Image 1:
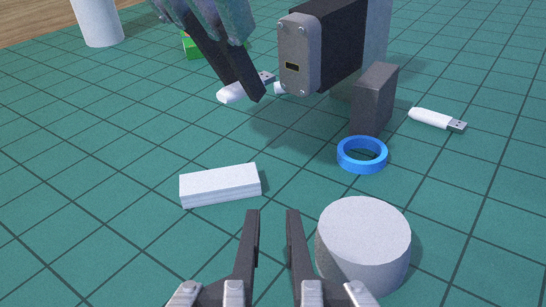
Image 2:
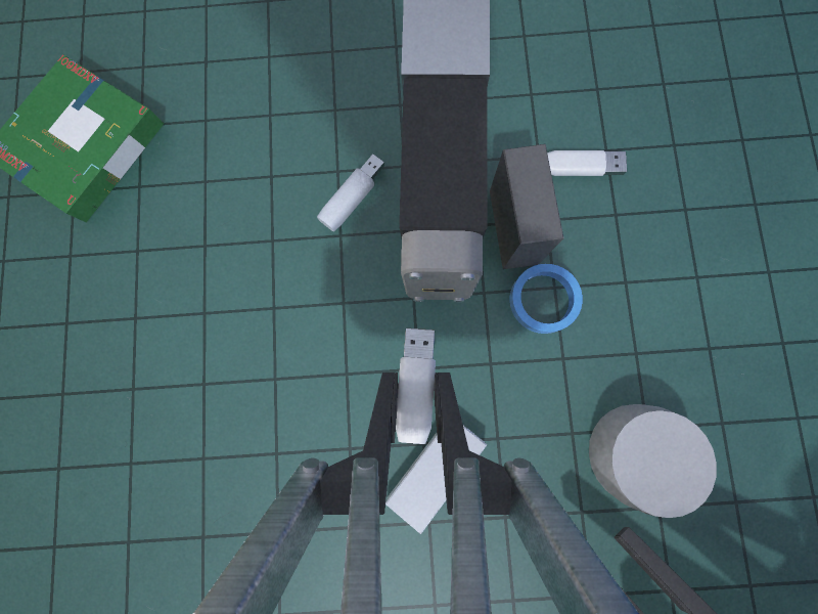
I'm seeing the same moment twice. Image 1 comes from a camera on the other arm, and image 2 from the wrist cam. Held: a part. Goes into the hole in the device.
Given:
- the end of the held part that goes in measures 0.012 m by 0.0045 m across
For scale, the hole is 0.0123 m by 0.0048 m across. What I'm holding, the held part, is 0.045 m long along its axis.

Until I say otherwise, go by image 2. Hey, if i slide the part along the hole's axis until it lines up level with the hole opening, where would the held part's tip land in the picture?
[421, 291]
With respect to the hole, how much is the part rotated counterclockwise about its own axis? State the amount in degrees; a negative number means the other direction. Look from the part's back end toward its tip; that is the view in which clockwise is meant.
-1
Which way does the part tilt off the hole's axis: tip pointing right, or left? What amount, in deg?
right, 3 degrees
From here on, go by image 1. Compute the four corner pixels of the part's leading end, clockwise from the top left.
[264, 70], [276, 75], [276, 81], [264, 76]
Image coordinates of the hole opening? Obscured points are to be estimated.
[292, 66]
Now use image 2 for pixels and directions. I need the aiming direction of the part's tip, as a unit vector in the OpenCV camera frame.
[0.07, -0.98, 0.19]
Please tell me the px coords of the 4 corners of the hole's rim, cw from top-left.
[423, 288], [453, 289], [453, 291], [423, 291]
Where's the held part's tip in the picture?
[420, 329]
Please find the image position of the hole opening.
[438, 290]
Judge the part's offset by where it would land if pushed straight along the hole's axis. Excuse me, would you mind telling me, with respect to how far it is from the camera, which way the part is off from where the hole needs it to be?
Too far from the camera
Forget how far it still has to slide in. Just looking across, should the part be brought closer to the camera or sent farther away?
closer
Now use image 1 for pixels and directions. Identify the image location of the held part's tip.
[270, 75]
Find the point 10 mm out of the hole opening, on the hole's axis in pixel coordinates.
[283, 71]
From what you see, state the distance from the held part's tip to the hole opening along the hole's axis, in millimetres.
16.1 mm
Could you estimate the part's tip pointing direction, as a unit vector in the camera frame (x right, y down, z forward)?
[0.70, -0.44, 0.56]
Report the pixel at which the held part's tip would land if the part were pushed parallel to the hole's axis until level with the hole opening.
[284, 67]
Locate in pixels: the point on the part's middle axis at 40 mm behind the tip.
[227, 95]
